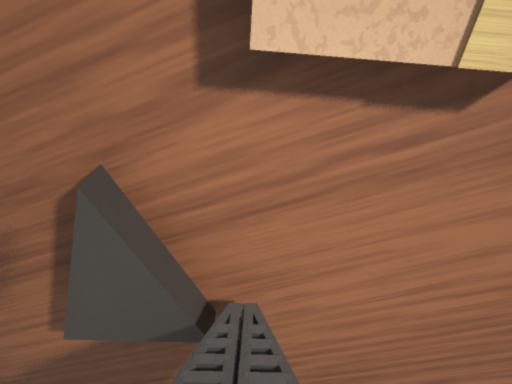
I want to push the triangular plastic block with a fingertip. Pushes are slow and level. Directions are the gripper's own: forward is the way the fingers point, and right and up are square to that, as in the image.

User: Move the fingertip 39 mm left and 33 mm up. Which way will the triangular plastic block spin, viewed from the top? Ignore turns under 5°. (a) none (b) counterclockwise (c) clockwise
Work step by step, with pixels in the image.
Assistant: The push goes from [243, 310] to [125, 247].
In the image, it goes mostly left.
The center of mass is at [128, 286].
The push's line passes above the center of mass.
Pushing left, above the center of mass, turns it counterclockwise.
Answer: b

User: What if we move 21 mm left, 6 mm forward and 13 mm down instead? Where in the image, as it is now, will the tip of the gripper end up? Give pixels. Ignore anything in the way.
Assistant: [197, 318]

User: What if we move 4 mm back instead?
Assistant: [242, 318]

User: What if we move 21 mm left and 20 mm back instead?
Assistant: [177, 359]
